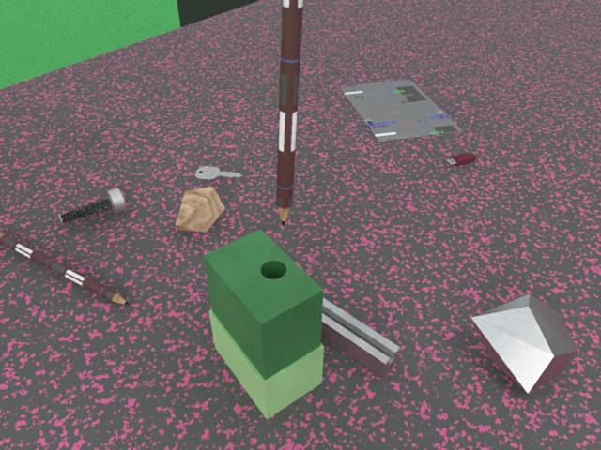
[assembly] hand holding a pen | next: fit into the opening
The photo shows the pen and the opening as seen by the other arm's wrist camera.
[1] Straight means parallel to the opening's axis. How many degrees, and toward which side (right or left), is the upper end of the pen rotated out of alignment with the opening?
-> 3° to the right

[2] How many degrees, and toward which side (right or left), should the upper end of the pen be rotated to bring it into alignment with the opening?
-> 3° to the left

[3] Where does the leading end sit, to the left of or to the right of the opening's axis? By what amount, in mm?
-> Right, 5.2 mm

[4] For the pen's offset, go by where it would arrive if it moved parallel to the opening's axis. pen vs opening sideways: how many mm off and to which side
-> 5.2 mm, right

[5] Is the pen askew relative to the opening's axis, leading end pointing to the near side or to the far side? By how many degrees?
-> Near side, 1°

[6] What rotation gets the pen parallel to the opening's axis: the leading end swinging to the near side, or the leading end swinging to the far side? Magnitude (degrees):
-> Far side, 1°

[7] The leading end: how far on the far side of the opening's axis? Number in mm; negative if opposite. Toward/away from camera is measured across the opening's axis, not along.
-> -3.3

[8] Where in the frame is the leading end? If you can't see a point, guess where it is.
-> (283,225)

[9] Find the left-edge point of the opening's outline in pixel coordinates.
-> (260,270)

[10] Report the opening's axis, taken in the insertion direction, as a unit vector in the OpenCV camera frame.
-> [-0.01, 0.77, 0.64]

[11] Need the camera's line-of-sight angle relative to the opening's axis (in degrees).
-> 45°

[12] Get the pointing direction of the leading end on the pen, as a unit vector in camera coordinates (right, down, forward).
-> [-0.05, 0.77, 0.63]

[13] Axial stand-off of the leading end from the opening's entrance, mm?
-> 31.1 mm

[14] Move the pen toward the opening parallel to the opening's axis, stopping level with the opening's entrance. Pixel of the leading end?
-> (284,274)

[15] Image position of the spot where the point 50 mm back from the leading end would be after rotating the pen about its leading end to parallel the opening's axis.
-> (281,124)
